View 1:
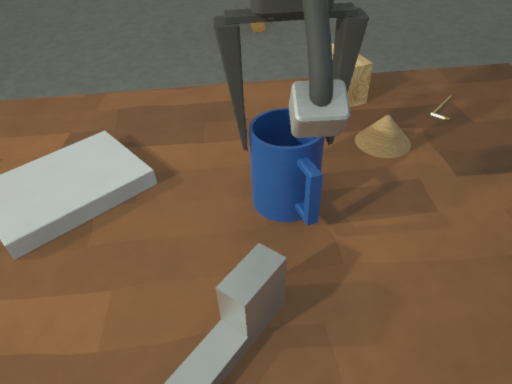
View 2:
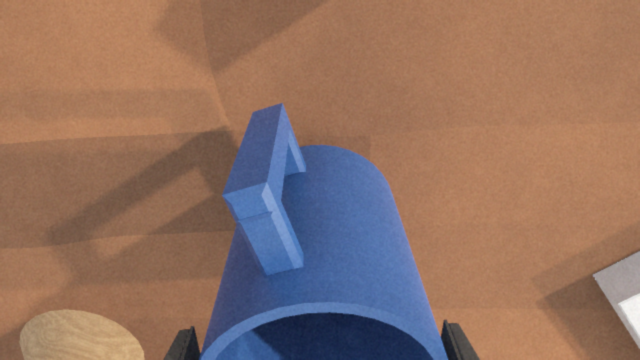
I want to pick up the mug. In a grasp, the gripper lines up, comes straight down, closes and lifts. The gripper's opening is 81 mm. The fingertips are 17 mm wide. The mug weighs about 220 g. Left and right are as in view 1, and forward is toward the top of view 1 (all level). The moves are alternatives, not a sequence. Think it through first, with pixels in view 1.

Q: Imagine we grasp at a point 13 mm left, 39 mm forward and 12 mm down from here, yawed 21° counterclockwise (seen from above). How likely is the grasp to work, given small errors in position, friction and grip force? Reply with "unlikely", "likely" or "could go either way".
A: Open fingertips: [239, 142] and [304, 123]
Their height above the table: 64 mm
Way in: clear.
The fingers overlap it by 32 mm from their tips.
They meet a corner or a slope.
That's too steep for friction to hold.
Answer: unlikely

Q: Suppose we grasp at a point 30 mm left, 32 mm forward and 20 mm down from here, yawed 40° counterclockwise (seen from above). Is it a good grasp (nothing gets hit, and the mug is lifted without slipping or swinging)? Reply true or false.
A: Open fingertips: [230, 158] and [282, 128]
Their height above the table: 56 mm
Way in: clear.
The fingers overlap it by 40 mm from their tips.
They meet a corner or a slope.
That's too steep for friction to hold.
Answer: false
